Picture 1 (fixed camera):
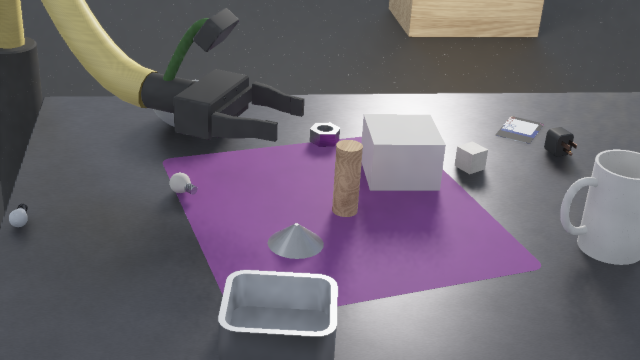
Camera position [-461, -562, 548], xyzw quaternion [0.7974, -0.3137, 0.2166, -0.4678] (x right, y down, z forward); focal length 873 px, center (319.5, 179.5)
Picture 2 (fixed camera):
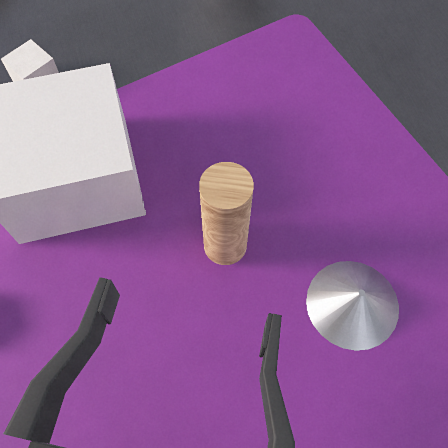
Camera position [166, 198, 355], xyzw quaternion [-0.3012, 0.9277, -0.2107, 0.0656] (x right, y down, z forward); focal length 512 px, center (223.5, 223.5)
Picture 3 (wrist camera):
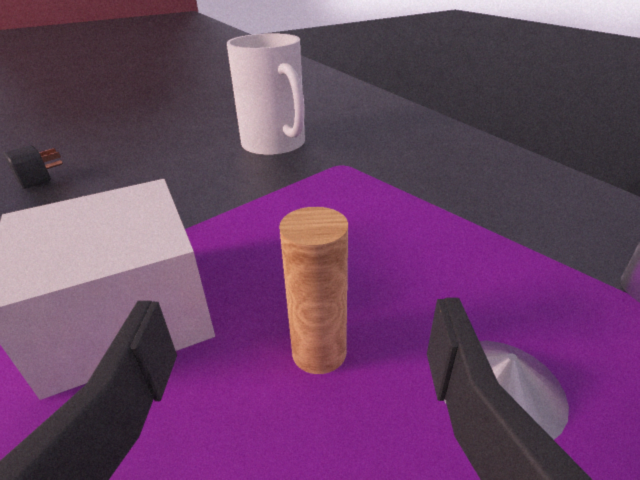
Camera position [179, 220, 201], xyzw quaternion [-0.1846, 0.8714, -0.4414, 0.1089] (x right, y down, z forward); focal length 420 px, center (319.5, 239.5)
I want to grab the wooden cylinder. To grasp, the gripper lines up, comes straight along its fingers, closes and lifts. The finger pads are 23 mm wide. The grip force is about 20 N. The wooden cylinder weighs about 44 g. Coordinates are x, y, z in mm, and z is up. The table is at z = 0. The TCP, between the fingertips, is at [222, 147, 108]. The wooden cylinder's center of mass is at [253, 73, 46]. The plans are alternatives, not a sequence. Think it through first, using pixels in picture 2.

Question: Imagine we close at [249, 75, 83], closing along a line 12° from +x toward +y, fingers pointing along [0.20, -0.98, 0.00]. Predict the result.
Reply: Open fingertips: [171, 173] and [287, 220]
Their height above the table: 83 mm
Way in: clear.
The fingers overlap it by 13 mm from their tips.
Width at the pads: 31 mm
Once gripped, the pads press on it about 10° from head-on.
Weight: about 44 g
Center of mass: [225, 218]
The pads can hold that.
Answer: It's held firmly, and lifts cleanly.

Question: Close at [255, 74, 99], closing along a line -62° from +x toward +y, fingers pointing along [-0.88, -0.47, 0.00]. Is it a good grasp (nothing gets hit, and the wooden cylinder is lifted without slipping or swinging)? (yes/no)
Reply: Open fingertips: [211, 237] and [230, 123]
Their height above the table: 99 mm
Way in: clear.
The fingers overlap it by 13 mm from their tips.
Width at the pads: 31 mm
Once gripped, the pads press on it about 15° from head-on.
Weight: about 44 g
Center of mass: [225, 218]
The pads can hold that.
Answer: yes
